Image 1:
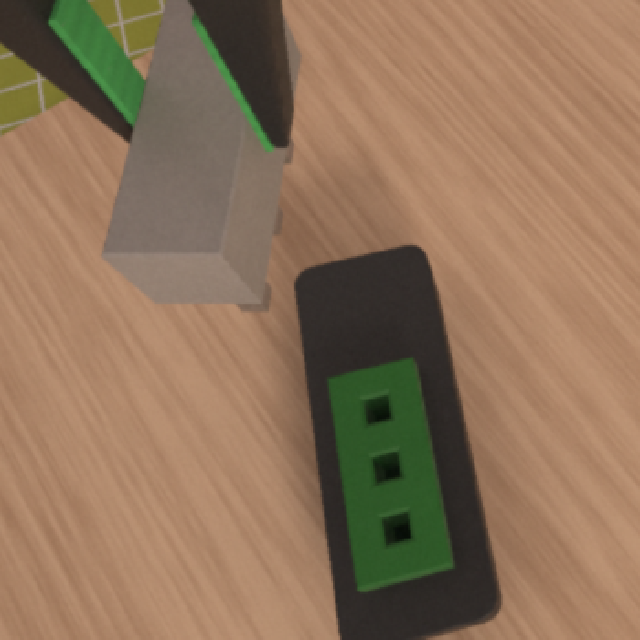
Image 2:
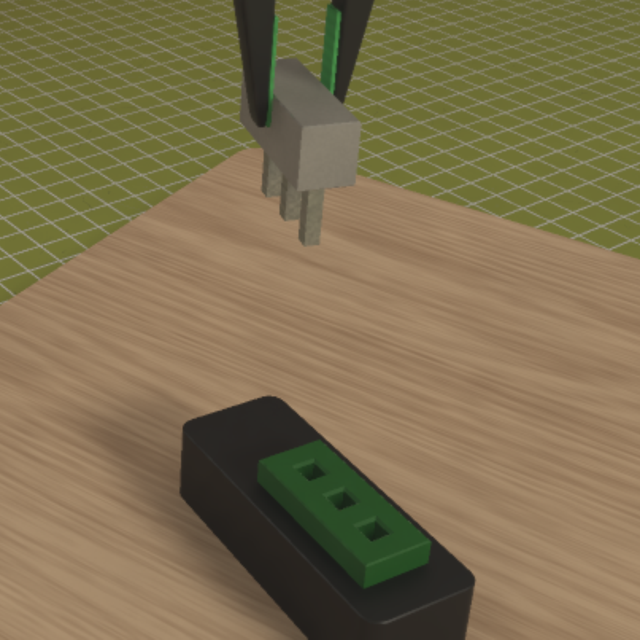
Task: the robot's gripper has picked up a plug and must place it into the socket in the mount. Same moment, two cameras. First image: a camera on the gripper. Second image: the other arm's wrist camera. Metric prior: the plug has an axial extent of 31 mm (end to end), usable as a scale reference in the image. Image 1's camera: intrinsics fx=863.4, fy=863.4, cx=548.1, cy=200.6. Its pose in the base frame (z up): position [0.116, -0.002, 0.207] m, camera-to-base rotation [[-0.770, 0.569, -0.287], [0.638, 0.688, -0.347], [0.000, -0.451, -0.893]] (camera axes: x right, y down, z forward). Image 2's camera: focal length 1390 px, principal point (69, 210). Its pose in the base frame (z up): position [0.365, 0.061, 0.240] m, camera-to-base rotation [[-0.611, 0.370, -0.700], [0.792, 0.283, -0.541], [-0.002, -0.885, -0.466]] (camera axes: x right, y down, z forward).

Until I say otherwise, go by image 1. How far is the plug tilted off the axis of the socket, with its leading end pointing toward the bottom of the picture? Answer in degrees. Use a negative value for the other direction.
0
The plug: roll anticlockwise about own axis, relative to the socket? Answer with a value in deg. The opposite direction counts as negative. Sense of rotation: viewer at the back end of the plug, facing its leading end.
-14
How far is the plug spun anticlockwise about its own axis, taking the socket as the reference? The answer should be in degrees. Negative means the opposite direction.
-14
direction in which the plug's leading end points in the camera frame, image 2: [0.00, 0.88, 0.47]
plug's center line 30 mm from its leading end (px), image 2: (299, 94)
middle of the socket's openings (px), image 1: (386, 466)
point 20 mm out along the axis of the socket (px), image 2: (349, 429)
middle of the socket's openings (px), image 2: (341, 498)
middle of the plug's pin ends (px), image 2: (289, 216)
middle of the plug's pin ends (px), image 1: (269, 223)
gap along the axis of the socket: 63.3 mm
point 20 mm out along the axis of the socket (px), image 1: (367, 446)
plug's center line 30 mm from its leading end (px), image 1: (196, 114)
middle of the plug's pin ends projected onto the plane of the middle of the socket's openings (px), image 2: (271, 441)
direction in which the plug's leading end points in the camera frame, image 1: [0.00, 0.45, 0.89]
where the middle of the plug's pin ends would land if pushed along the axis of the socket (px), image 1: (355, 350)
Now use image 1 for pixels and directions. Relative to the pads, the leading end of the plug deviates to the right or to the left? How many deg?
0°
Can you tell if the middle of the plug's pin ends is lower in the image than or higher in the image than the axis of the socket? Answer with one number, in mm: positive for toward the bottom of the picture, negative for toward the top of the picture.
-24.1
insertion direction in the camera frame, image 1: [0.00, 0.45, 0.89]
